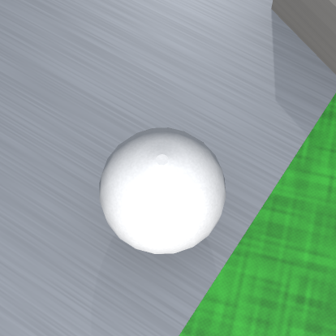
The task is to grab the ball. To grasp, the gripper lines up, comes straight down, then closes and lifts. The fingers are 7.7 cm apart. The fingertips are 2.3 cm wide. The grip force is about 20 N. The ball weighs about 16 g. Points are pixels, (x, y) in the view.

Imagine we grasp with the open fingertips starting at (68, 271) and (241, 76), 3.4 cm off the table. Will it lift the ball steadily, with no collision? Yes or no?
No
